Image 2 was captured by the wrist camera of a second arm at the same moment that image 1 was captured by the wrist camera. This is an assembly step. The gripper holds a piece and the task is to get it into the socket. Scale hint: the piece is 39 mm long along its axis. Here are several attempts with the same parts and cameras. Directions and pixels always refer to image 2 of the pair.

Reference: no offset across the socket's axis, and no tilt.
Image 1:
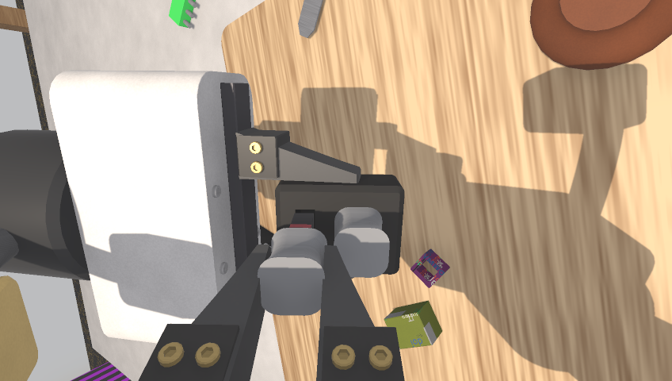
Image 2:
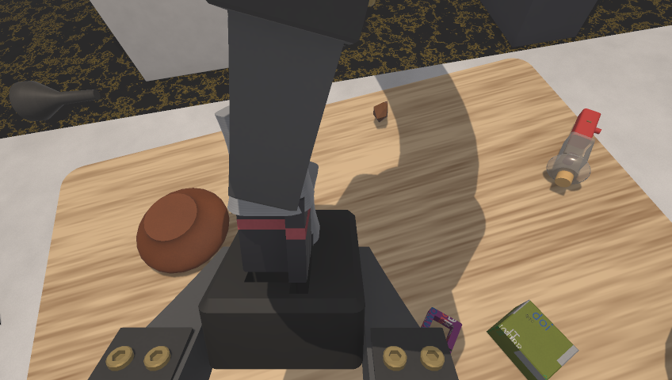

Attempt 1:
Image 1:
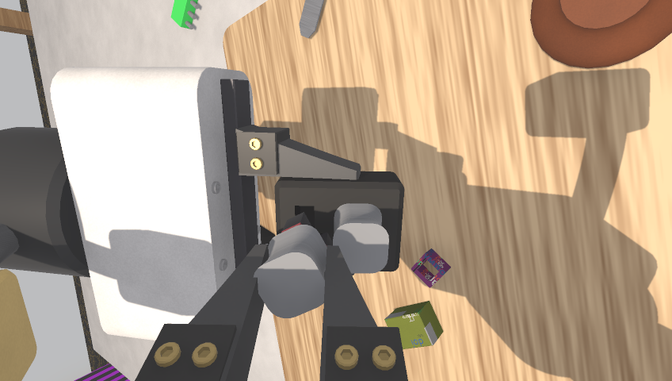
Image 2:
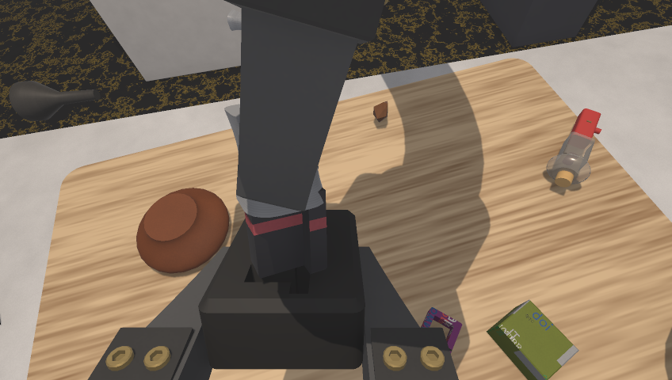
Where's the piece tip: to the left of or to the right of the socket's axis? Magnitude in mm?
1.9 mm right

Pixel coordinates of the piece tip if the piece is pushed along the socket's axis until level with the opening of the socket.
(286, 271)

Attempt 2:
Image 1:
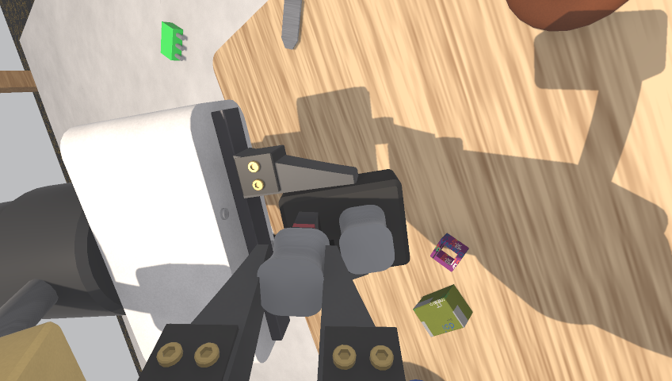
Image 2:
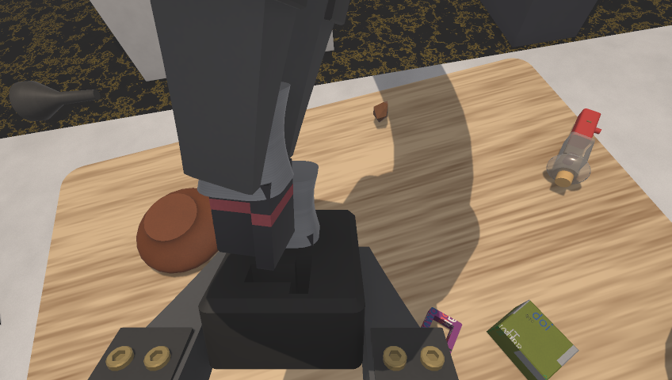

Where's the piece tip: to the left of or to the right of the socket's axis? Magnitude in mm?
5.5 mm left

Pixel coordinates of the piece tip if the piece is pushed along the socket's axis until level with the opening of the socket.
(257, 272)

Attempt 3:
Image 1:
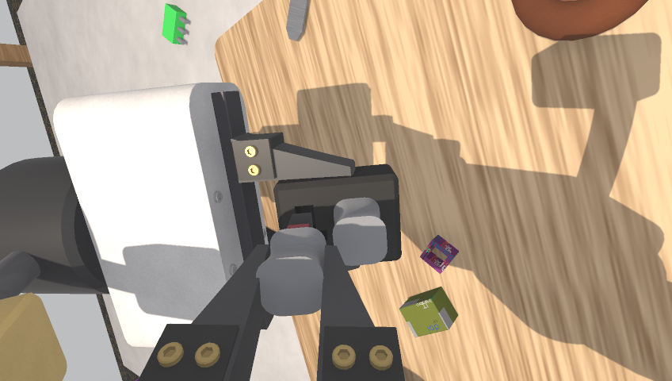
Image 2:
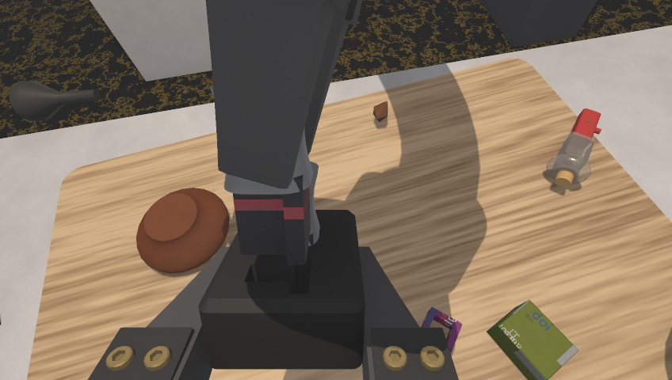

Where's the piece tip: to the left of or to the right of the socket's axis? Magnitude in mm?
0.1 mm left

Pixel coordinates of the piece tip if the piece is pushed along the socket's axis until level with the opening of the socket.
(278, 272)

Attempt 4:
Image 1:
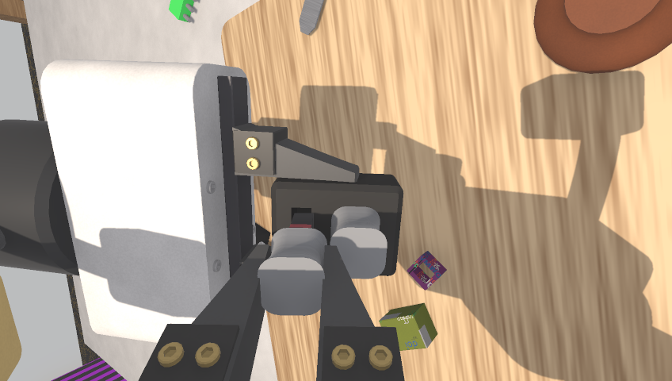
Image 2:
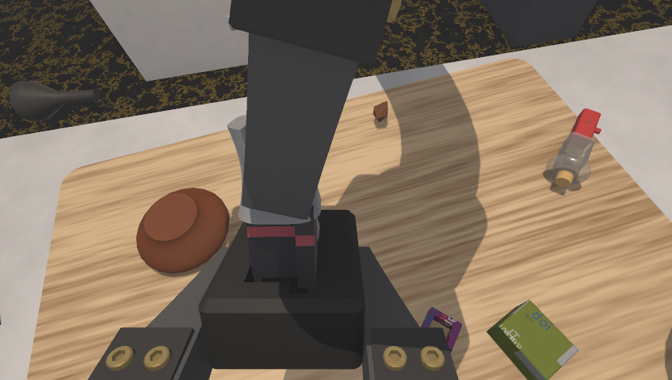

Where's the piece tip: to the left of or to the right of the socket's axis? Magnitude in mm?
1.9 mm right

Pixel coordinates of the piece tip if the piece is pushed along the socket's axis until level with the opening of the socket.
(286, 269)

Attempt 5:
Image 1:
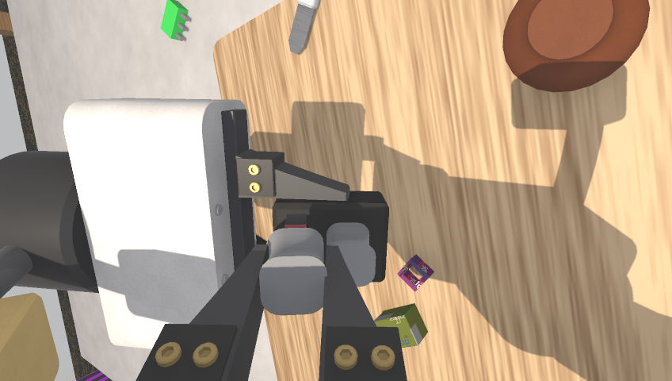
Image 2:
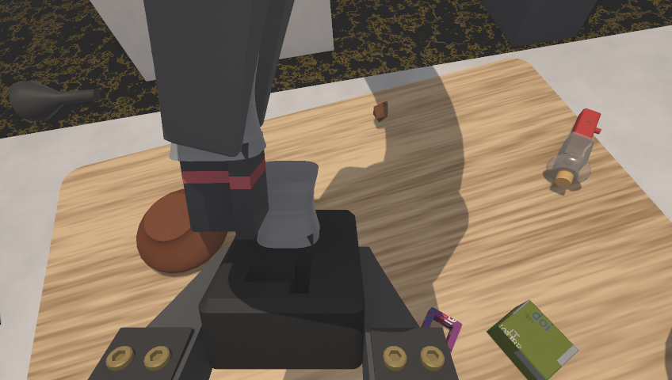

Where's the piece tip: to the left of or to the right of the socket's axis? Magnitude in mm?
10.6 mm left

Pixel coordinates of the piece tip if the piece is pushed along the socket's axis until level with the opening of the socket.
(236, 272)
